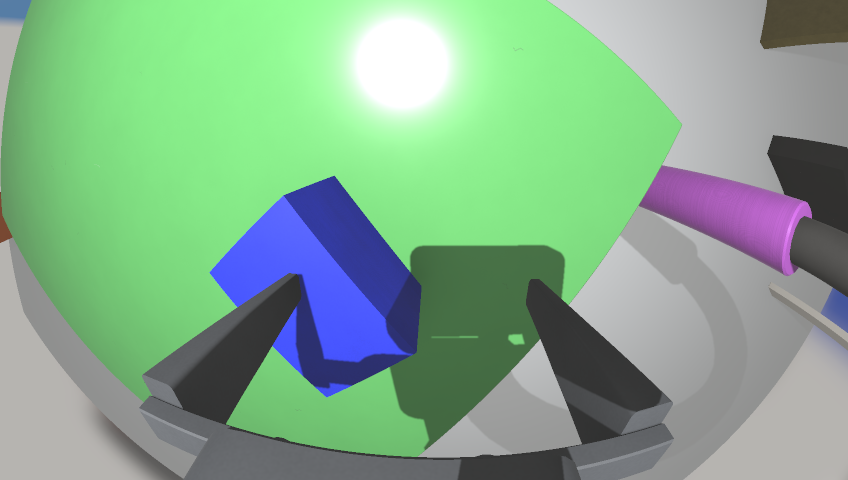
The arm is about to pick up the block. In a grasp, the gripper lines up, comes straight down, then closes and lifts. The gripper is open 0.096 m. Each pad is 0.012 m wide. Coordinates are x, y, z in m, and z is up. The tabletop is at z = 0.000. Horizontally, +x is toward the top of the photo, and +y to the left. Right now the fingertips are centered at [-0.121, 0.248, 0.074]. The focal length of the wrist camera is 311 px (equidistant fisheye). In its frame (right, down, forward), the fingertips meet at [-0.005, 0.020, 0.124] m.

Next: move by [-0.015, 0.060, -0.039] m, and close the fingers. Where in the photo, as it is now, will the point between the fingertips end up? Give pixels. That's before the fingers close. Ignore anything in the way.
[311, 278]

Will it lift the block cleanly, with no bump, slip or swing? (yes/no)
no
